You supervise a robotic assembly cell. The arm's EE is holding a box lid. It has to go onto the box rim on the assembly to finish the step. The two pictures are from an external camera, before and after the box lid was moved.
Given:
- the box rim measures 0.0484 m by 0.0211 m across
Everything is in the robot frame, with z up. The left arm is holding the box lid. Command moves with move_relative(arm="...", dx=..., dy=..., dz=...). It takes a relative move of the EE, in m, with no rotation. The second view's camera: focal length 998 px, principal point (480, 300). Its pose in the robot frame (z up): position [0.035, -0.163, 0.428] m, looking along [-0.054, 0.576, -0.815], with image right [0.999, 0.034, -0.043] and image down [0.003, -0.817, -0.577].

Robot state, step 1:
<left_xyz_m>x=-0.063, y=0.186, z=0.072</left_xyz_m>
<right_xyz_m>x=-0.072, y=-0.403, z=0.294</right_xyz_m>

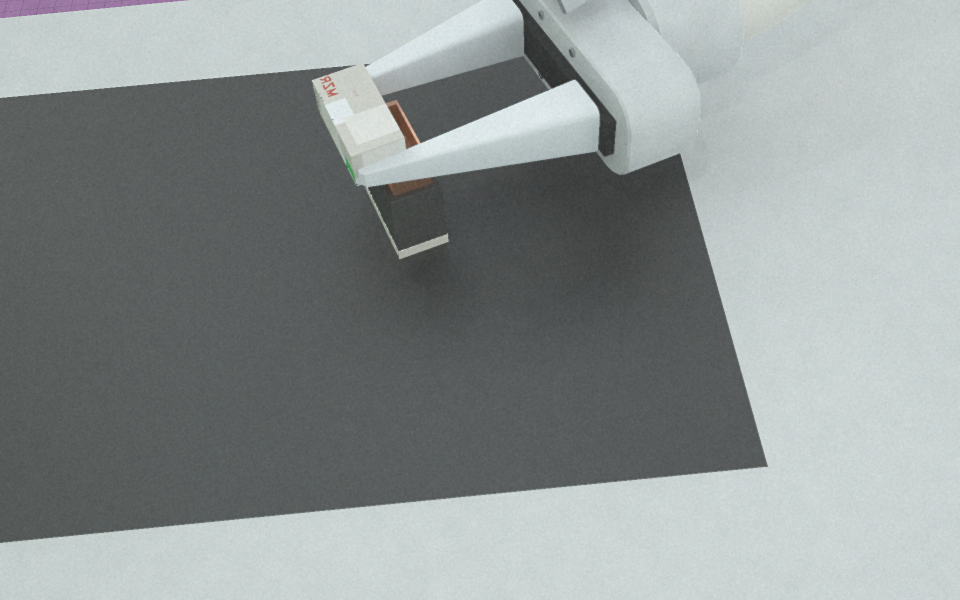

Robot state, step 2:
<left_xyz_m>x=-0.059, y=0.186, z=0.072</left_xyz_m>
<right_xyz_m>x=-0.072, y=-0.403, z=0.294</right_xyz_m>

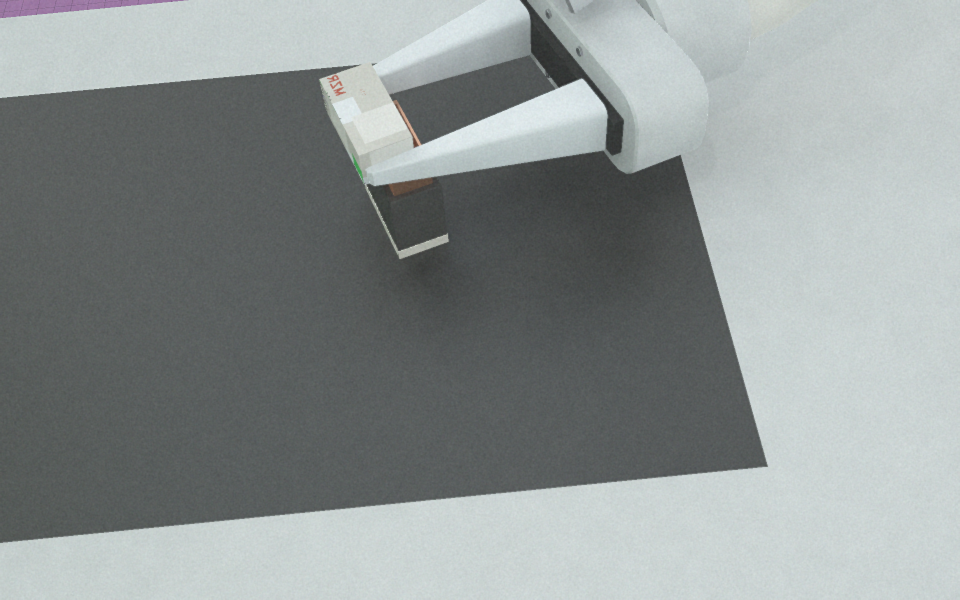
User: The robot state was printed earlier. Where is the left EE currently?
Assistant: x=-0.059, y=0.186, z=0.072
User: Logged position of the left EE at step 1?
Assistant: x=-0.063, y=0.186, z=0.072
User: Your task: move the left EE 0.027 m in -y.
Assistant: move_relative(arm="left", dx=0.000, dy=-0.027, dz=0.000)
